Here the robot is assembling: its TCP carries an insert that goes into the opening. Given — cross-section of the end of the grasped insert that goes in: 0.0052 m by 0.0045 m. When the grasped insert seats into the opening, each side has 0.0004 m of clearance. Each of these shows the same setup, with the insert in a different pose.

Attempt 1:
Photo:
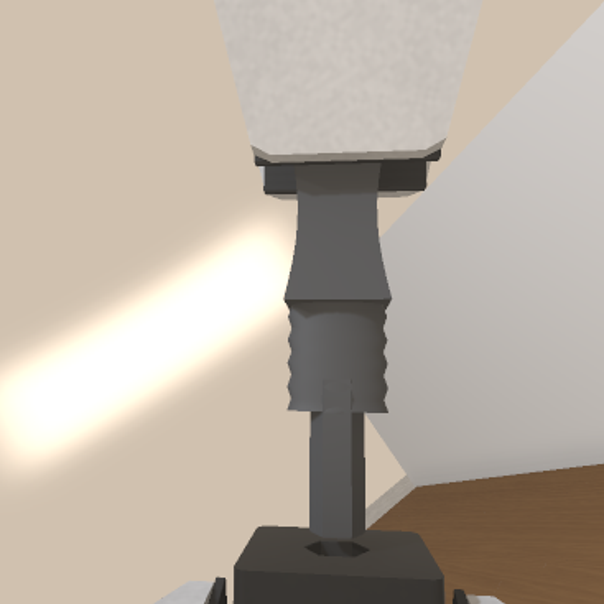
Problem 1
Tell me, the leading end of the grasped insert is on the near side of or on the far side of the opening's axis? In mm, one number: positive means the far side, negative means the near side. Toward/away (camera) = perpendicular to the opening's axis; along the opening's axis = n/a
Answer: -0.1
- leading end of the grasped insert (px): [337, 532]
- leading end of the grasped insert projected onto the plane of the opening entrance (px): [337, 548]
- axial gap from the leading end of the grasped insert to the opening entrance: 1.4 mm

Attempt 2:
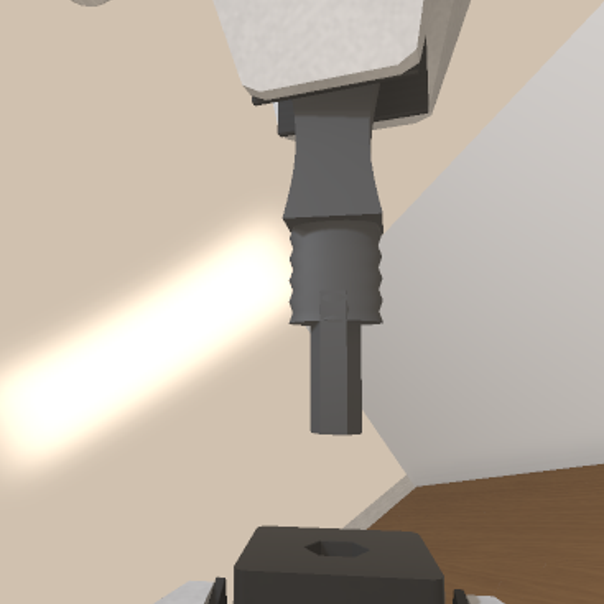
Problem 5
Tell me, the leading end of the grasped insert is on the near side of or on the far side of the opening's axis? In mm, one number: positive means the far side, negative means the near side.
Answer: 2.4
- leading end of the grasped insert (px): [335, 433]
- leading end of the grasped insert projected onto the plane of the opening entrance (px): [336, 541]
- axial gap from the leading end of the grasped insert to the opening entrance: 10.2 mm

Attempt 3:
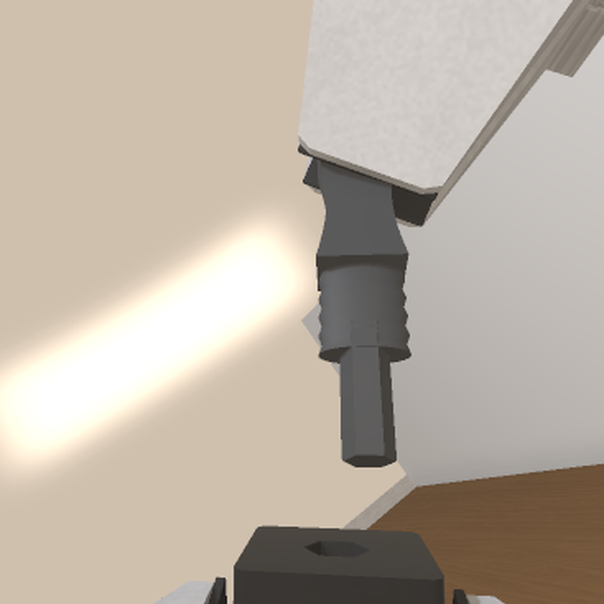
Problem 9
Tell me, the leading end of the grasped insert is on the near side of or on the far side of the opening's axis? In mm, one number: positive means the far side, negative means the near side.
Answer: 0.5
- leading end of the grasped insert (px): [369, 461]
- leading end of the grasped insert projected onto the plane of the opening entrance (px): [370, 548]
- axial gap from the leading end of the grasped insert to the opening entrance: 7.8 mm
